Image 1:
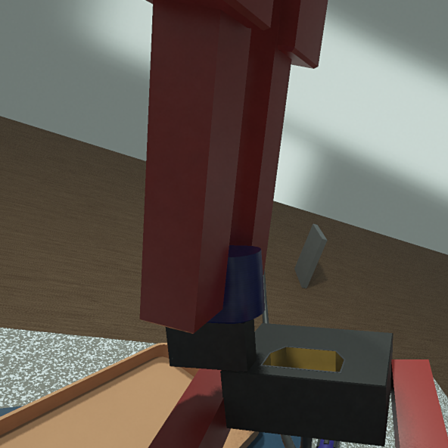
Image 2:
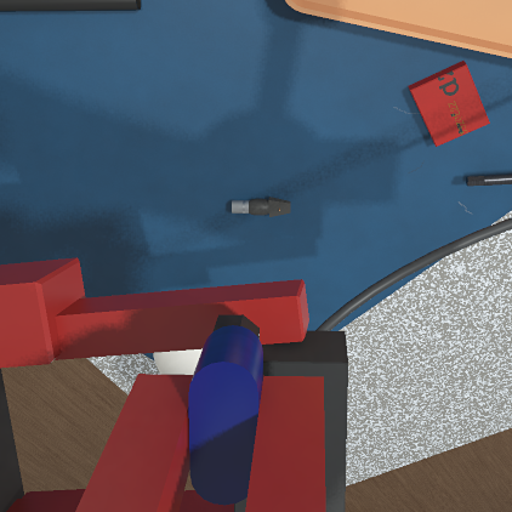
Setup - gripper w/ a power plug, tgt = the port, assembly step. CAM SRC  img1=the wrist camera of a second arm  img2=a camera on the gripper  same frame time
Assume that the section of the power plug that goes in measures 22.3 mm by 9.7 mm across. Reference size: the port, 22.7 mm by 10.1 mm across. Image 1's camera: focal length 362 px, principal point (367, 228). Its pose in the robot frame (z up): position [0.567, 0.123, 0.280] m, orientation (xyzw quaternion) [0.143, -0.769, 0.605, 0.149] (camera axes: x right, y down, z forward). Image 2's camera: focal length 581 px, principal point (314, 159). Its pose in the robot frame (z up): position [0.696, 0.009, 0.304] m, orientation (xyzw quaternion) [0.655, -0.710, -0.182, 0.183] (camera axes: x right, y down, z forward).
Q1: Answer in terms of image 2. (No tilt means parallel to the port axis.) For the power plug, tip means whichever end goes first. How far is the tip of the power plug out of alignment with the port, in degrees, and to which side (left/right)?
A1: 2 degrees, left
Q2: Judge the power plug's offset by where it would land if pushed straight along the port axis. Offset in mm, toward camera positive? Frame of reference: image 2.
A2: 21.6 mm
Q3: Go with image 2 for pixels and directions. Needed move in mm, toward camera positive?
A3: -21.6 mm
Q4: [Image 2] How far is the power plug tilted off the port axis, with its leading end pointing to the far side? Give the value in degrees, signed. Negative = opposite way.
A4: +2
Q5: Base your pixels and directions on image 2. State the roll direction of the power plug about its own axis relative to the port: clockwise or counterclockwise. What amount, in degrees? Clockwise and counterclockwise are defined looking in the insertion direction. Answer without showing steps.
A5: counterclockwise, 1°
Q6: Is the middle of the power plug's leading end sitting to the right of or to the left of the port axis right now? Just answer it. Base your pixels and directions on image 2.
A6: left
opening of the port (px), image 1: (305, 358)
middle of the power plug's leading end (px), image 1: (217, 360)
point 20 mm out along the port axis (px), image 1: (303, 295)
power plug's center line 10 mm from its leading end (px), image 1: (214, 327)
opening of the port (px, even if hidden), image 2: (270, 444)
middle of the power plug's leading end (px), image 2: (239, 358)
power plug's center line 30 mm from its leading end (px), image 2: (225, 428)
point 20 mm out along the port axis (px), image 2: (262, 501)
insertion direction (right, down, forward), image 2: [0.01, -0.12, 0.99]
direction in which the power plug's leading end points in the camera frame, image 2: [-0.04, -0.10, 0.99]
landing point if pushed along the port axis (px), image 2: (240, 355)
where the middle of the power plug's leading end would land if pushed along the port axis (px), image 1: (218, 366)
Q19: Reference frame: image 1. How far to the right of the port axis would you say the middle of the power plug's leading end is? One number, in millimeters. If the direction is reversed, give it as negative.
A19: -24.4
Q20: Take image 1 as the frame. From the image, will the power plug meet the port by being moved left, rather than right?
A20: No
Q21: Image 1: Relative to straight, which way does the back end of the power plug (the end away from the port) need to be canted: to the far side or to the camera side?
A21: Camera side
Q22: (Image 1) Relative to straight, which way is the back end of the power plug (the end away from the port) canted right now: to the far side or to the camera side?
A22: Far side
